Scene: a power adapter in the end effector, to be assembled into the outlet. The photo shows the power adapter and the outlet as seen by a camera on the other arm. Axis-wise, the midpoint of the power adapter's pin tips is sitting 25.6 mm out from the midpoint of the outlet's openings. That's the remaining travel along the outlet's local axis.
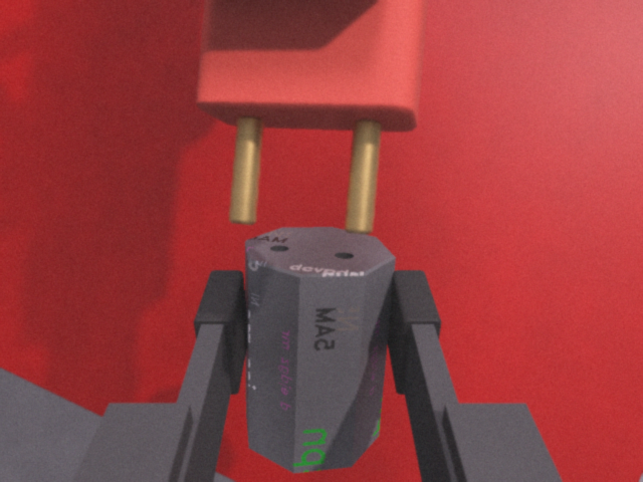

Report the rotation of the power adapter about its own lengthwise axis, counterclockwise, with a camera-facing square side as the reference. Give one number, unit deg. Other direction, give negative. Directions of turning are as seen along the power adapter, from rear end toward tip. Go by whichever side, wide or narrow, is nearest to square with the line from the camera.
-16
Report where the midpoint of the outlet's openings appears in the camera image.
(311, 252)
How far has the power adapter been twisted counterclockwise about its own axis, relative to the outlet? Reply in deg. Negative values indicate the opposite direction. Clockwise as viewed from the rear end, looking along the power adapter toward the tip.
-3
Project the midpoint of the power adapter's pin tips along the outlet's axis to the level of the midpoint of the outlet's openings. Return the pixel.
(294, 370)
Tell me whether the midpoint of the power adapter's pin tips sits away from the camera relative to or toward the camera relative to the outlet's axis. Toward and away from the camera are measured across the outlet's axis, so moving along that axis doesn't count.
toward
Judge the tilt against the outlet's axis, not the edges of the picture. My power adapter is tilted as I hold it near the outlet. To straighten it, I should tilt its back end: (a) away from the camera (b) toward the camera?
b
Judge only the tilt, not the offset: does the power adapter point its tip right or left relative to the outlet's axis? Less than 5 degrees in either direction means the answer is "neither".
neither
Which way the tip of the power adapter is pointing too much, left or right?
It points too much to the left.
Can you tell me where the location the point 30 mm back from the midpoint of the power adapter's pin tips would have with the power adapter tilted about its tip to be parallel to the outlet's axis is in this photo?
(304, 21)
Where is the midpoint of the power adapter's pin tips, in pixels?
(298, 228)
